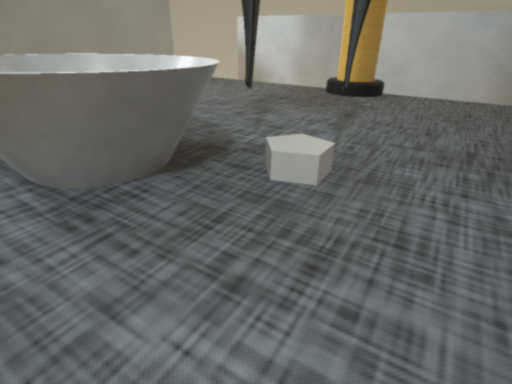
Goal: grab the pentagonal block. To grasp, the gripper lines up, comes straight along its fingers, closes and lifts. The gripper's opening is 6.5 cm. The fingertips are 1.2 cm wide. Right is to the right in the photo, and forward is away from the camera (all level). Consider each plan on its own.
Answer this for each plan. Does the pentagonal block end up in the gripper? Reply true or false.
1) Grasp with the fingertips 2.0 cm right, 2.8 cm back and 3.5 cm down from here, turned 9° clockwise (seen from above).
false
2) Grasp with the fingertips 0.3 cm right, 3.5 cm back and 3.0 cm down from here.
true
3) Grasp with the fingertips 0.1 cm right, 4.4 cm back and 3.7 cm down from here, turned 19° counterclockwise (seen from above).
true
